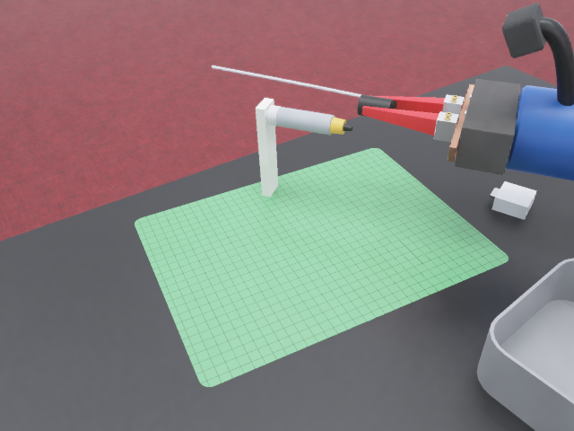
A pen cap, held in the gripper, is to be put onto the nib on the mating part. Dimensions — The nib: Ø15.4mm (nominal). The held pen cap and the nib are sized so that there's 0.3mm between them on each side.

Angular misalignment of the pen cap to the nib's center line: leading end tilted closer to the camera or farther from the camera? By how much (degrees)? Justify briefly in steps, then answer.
If it were straight, the pen cap would be seen about 77° from end-on
It's seen about 77° from end-on
Its rear end leans 77 - 77 = 0°
Answer: 0°
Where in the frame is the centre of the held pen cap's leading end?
(360, 104)
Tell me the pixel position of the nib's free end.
(352, 128)
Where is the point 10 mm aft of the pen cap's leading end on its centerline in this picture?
(370, 106)
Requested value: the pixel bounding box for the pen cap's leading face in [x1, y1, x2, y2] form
[357, 94, 362, 114]
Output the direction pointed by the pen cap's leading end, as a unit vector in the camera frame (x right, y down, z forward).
[-0.93, -0.21, 0.31]
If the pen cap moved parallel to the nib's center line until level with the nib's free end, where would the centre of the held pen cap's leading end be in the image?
(358, 104)
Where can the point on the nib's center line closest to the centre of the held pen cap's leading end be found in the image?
(353, 128)
